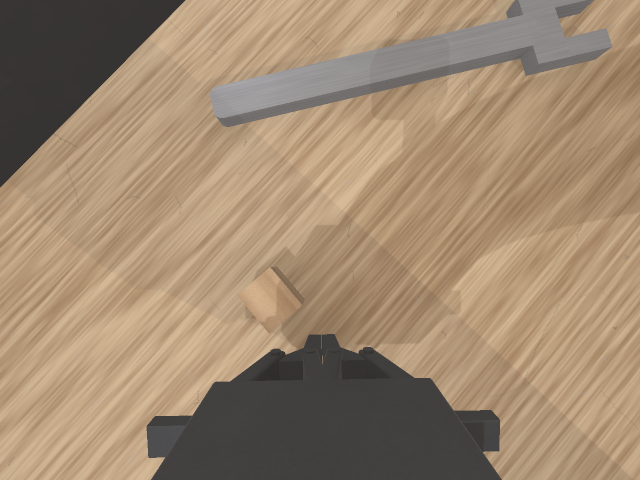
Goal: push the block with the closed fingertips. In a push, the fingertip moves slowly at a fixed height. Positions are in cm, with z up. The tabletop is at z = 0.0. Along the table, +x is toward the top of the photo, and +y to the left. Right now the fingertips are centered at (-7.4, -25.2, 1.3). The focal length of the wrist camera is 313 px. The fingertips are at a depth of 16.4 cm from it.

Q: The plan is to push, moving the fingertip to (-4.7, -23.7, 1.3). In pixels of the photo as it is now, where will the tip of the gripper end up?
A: (295, 300)

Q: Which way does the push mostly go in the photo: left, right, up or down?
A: up

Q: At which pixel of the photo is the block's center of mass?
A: (273, 297)

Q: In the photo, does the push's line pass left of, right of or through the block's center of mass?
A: Right of it

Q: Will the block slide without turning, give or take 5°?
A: No.
